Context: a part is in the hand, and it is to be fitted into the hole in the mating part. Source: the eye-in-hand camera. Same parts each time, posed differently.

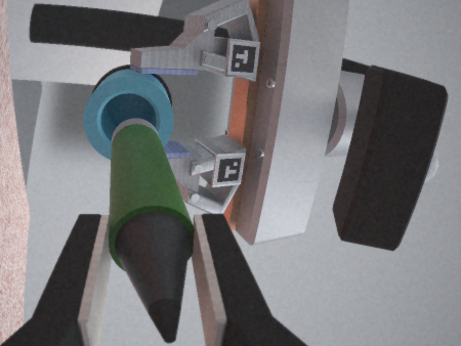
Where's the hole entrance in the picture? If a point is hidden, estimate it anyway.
(128, 121)
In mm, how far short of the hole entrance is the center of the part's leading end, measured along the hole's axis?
Hard to tell when looking along the axis: about 10 to 25 mm. A side view would help.

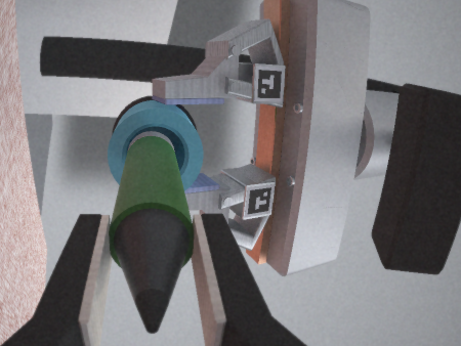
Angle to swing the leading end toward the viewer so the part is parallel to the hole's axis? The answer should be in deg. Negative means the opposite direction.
0
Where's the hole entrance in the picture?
(155, 156)
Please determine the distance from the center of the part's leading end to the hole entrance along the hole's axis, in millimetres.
0.2

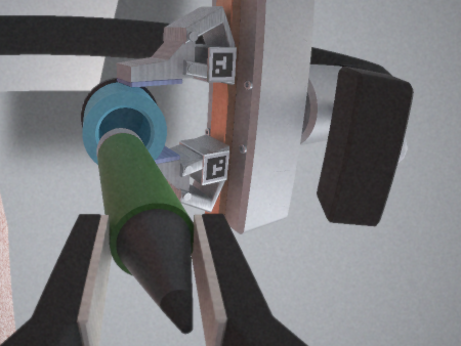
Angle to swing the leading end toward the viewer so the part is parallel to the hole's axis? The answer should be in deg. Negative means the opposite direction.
+3
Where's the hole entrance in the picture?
(125, 134)
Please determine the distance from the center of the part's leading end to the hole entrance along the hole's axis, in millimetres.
19.3

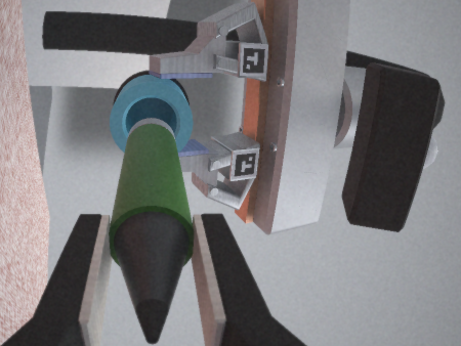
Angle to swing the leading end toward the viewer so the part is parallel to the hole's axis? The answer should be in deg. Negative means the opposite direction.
0
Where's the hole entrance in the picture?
(151, 123)
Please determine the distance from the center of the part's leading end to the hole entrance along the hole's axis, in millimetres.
23.1

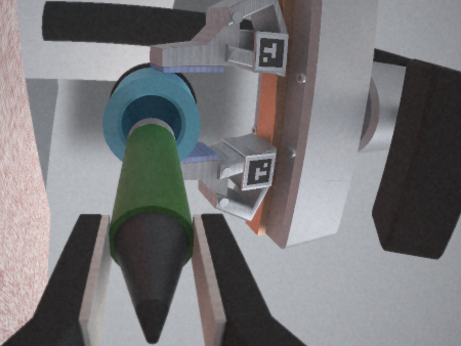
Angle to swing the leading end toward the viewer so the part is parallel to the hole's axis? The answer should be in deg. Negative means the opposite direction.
+1
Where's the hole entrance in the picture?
(151, 125)
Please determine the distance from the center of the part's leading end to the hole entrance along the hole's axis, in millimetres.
0.7
